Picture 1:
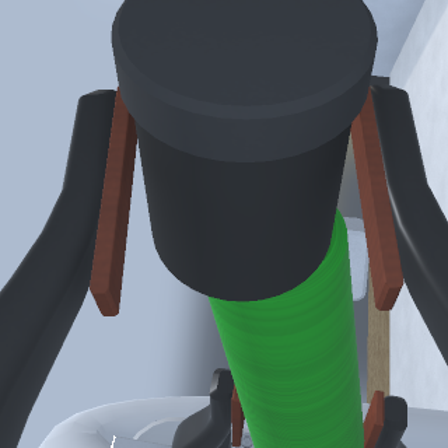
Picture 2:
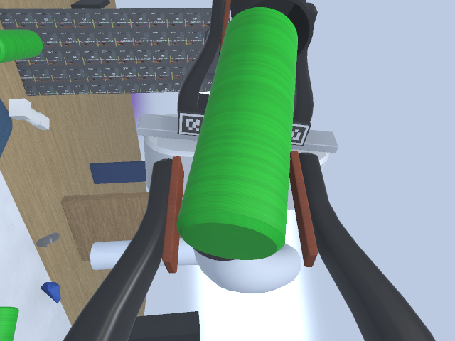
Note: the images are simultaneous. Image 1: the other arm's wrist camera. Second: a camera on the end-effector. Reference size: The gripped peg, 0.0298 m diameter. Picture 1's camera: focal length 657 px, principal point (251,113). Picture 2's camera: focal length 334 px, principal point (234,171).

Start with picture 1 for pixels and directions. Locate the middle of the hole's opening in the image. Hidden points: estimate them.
(242,220)

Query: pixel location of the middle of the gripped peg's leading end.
(269,231)

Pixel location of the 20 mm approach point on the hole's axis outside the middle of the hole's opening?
(241,277)

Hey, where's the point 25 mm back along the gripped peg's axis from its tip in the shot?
(284,308)

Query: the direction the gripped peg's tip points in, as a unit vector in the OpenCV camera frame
[-0.14, -0.77, -0.62]

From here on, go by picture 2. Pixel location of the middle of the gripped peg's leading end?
(261,38)

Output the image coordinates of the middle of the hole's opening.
(272,35)

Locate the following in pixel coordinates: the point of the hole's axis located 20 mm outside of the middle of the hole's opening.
(278,63)

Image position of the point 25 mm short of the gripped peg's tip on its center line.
(254,80)

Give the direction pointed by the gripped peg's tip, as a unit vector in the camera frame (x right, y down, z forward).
[0.14, -0.83, 0.54]

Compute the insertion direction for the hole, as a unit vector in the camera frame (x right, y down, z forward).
[-0.03, -0.79, 0.61]

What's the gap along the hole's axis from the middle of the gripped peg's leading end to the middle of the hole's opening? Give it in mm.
4 mm

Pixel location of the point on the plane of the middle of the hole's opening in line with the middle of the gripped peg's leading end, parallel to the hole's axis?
(260,33)

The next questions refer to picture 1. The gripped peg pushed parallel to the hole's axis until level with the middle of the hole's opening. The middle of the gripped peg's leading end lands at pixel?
(270,219)

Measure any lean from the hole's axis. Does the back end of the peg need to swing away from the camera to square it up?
Yes

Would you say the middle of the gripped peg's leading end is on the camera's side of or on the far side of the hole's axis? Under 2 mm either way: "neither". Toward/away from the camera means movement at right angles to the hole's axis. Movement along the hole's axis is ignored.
neither

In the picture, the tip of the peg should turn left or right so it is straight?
right

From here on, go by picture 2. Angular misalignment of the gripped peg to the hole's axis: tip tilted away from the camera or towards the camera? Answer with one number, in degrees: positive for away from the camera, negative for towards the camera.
-3

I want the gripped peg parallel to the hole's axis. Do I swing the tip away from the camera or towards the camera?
Away

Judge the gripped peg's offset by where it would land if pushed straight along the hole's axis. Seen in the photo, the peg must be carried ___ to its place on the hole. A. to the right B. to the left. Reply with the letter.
A

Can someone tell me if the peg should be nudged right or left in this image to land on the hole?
It should be nudged right.
